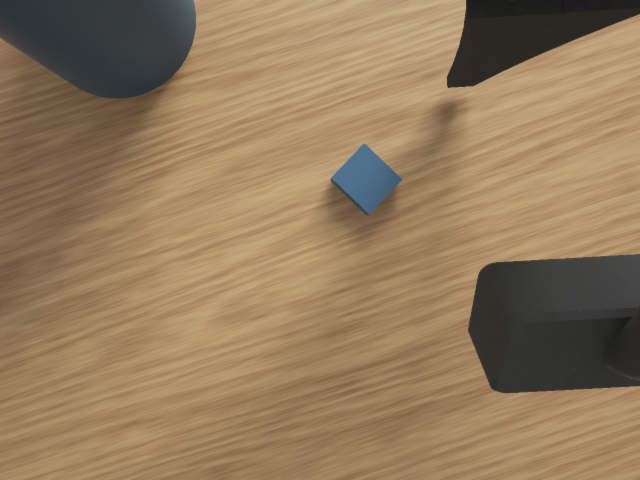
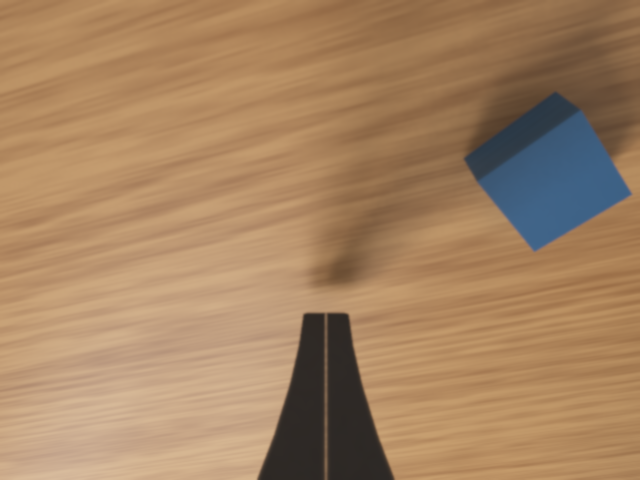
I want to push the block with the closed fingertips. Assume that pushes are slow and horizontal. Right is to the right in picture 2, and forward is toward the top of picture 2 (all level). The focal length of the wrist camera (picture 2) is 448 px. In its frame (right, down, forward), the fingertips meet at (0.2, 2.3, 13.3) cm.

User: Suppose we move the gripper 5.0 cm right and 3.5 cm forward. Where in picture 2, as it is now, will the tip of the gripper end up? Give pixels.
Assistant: (525, 218)

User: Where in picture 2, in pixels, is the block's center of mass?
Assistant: (544, 175)

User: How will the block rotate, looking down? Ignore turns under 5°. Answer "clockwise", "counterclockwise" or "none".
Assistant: counterclockwise

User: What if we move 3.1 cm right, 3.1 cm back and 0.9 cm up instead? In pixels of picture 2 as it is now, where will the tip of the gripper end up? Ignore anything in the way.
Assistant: (421, 407)

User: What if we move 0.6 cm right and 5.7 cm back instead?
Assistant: (340, 427)

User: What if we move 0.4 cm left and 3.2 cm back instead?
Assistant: (313, 385)

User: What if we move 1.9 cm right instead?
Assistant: (389, 317)
